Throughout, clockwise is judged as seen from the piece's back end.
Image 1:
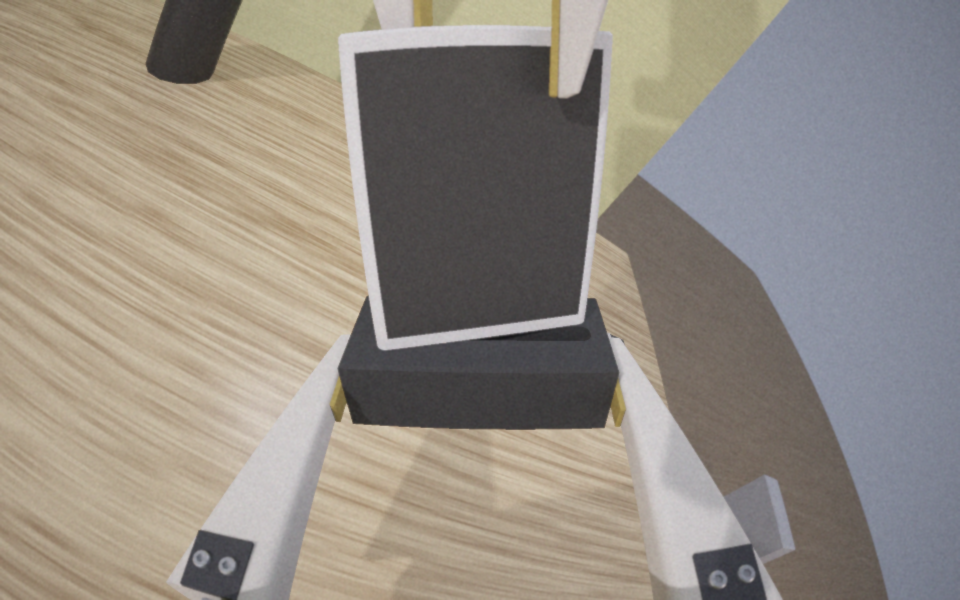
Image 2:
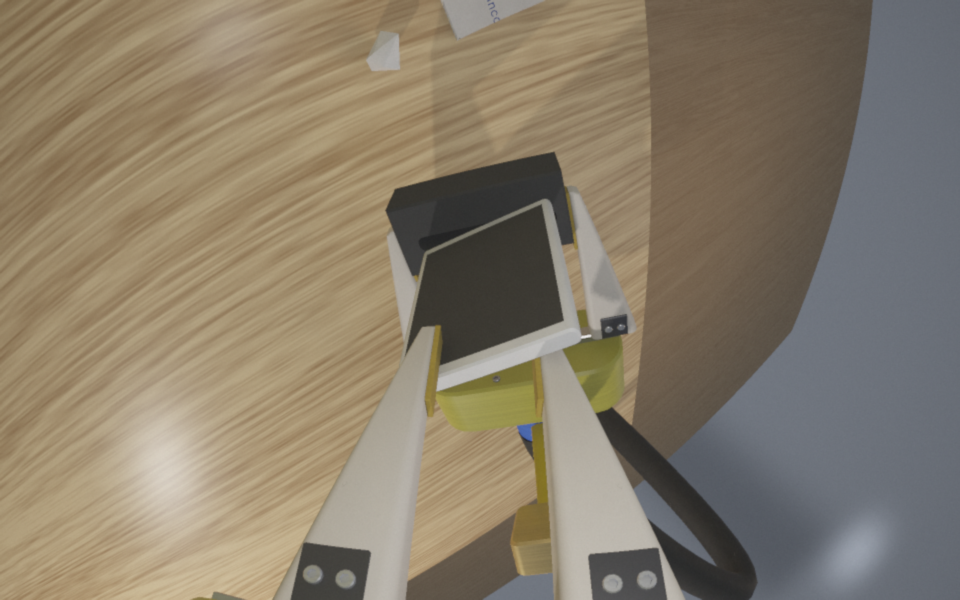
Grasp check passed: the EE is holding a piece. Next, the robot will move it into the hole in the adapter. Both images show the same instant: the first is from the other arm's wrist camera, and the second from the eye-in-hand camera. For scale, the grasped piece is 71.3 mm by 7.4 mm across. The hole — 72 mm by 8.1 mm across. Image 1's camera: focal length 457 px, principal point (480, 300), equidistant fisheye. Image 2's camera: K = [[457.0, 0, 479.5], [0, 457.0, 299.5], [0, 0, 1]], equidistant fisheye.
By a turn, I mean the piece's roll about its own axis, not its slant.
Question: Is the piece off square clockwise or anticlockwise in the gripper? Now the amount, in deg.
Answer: Anticlockwise, 26°

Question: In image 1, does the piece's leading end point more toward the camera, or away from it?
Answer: Away

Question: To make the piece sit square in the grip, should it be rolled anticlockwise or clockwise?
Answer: Clockwise
